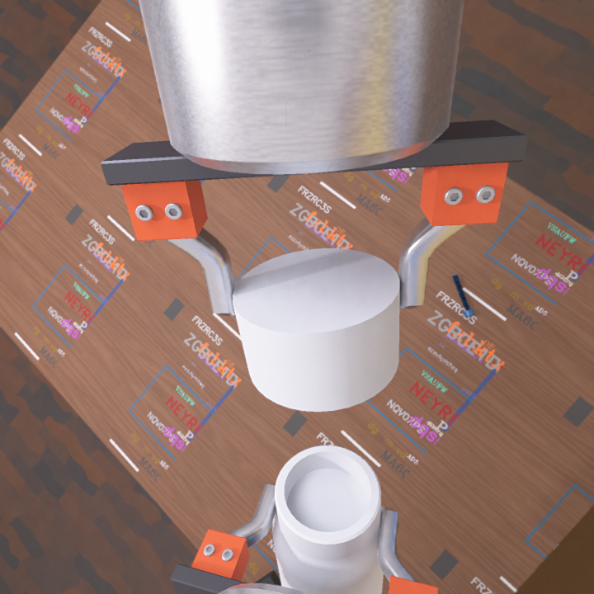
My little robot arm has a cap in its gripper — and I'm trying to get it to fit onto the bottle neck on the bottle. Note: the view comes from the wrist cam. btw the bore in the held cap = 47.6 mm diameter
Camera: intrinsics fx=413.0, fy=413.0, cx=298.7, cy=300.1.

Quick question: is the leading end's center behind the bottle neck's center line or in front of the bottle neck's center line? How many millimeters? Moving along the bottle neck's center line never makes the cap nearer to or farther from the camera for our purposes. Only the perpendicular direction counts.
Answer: behind, 4.9 mm

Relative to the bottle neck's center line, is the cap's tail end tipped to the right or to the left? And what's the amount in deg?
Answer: left, 3°
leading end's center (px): x=322, y=356
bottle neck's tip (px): x=327, y=488
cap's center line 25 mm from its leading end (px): x=315, y=295
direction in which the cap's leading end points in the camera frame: [0.11, 0.85, 0.52]
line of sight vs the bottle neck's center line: 33°
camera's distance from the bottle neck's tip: 19.7 cm
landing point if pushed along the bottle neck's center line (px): x=328, y=478
